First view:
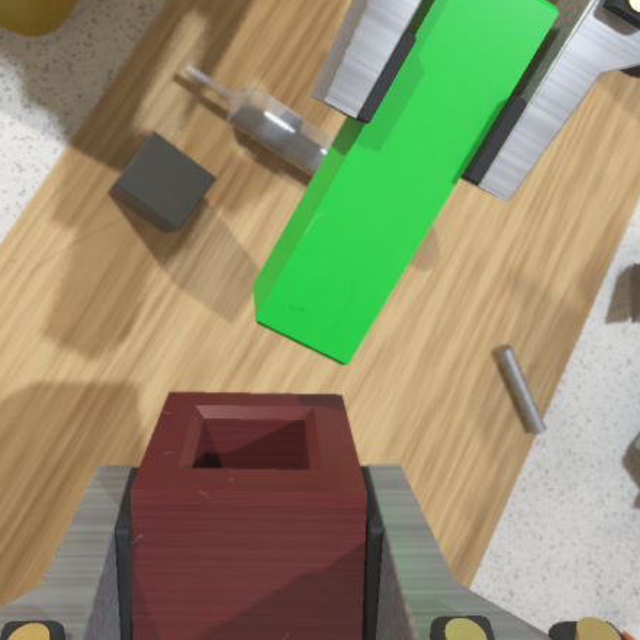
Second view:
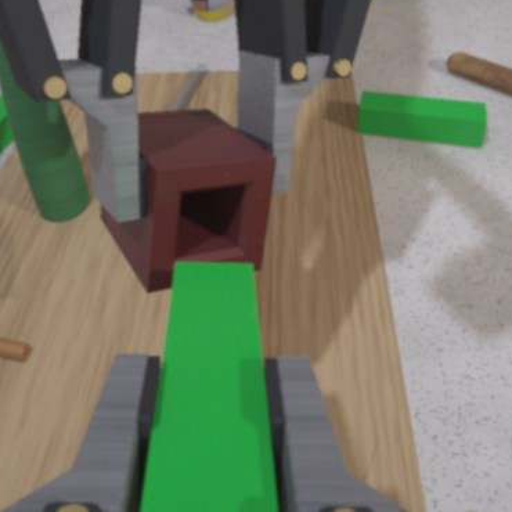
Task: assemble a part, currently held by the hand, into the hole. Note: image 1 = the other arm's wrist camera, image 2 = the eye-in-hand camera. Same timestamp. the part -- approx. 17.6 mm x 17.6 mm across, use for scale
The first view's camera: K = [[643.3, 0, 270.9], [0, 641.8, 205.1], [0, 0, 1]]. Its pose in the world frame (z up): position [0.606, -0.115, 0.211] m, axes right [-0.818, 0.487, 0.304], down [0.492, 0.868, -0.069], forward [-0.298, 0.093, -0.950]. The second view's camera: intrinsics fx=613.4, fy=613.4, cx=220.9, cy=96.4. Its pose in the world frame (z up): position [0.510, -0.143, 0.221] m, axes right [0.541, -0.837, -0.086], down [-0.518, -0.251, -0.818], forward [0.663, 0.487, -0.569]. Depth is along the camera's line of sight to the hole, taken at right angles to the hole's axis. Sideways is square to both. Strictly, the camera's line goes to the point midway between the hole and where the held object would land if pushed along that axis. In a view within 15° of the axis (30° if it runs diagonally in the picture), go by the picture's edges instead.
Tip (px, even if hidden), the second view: (213, 295)
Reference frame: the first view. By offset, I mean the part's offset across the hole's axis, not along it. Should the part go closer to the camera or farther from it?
Closer
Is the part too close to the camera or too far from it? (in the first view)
Too far
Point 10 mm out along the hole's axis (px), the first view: (253, 377)
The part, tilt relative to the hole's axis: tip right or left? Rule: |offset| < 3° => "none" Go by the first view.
Left
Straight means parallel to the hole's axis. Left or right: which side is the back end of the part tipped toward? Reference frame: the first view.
Right
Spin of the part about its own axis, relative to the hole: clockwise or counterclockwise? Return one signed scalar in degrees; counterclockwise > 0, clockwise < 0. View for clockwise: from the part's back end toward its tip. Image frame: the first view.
4.1
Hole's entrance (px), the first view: (252, 434)
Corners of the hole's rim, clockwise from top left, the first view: (203, 409), (305, 410), (310, 464), (190, 462)
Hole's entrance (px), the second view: (213, 224)
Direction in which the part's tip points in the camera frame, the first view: [-0.48, 0.87, 0.16]
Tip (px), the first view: (295, 325)
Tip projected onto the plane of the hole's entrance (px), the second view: (185, 259)
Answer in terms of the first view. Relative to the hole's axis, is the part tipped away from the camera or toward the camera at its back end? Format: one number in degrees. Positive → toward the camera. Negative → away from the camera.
2.7
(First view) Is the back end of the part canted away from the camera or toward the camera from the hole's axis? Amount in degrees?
Toward, 2.7°
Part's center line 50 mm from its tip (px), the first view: (440, 74)
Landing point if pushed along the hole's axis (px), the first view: (293, 412)
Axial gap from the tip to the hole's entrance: 16.2 mm
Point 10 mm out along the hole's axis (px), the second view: (231, 244)
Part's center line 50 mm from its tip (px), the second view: (210, 476)
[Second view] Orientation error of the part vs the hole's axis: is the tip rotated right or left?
Right
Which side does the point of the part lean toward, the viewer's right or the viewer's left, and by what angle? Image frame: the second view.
The viewer's right, 19.1°
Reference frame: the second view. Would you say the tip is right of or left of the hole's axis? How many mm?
Left, 11.0 mm
